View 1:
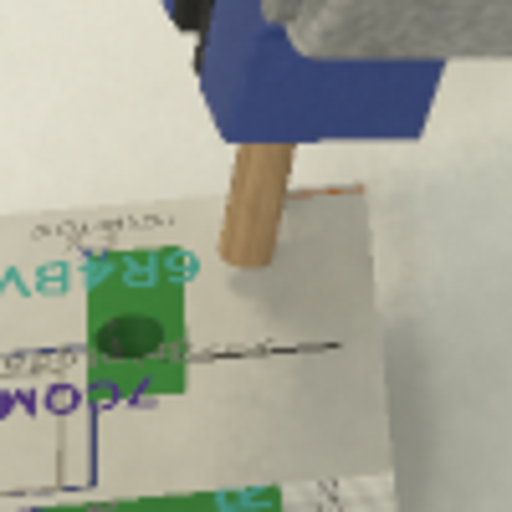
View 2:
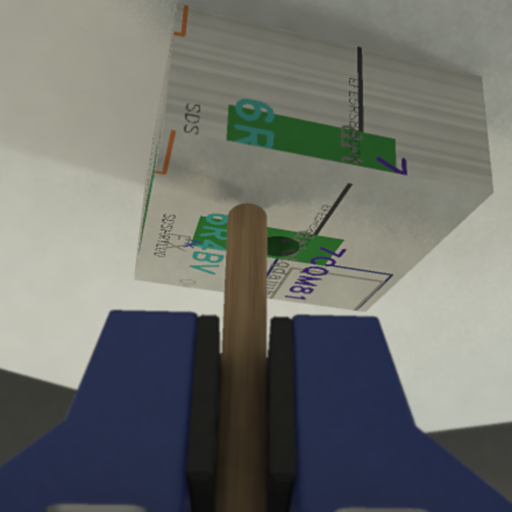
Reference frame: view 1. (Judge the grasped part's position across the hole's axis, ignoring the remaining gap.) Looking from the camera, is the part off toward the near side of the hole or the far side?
Far side
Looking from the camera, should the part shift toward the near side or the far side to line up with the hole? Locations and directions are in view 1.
Near side
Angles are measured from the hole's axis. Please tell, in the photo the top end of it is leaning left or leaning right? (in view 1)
right
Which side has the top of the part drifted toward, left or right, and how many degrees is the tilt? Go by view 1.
Right, 15°
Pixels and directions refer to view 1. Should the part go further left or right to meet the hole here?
left
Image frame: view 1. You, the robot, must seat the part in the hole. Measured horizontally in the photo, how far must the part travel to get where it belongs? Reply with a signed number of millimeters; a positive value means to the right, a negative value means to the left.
-9.7 mm
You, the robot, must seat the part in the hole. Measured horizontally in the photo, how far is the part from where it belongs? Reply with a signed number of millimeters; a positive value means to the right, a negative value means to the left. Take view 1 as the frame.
+9.7 mm
